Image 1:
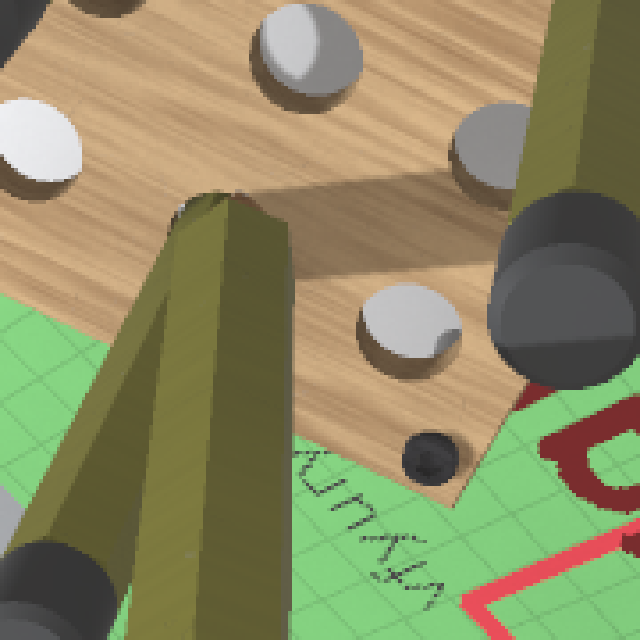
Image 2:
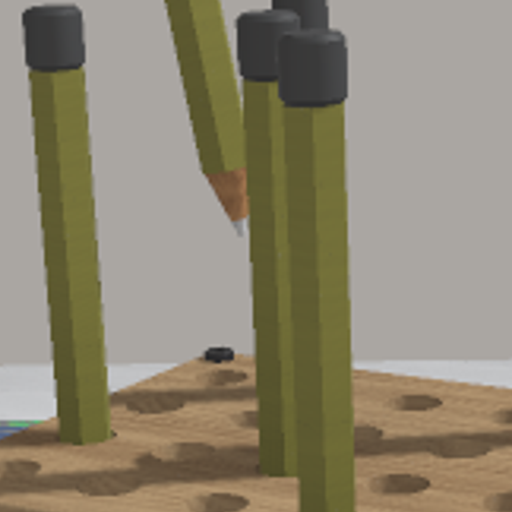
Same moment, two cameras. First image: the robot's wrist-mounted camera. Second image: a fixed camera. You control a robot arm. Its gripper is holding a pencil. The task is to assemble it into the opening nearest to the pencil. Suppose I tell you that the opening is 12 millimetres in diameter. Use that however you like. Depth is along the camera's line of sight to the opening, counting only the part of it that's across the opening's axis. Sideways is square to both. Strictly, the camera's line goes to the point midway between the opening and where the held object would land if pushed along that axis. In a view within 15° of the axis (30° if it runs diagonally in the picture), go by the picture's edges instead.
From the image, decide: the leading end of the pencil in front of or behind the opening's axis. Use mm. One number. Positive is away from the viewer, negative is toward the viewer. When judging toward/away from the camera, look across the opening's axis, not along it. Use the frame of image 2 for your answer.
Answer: -0.3

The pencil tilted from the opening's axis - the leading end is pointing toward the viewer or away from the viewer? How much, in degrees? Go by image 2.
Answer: toward, 1 degree
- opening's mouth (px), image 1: (305, 59)
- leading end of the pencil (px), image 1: (240, 196)
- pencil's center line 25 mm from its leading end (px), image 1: (231, 320)
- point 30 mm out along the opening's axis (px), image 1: (253, 171)
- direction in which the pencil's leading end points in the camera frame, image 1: [0.06, -0.54, 0.84]
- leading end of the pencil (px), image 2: (242, 235)
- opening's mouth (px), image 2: (251, 419)
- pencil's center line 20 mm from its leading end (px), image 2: (220, 131)
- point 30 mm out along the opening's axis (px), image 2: (244, 269)
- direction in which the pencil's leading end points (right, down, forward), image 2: [0.20, 0.91, 0.35]
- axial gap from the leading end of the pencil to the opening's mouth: 36.4 mm
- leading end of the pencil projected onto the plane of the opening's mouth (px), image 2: (251, 419)
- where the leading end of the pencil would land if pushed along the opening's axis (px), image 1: (305, 56)

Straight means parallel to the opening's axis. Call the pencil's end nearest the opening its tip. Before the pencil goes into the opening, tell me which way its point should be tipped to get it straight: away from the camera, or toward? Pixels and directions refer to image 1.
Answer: Toward

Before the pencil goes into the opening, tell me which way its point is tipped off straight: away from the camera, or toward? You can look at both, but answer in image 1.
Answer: Away
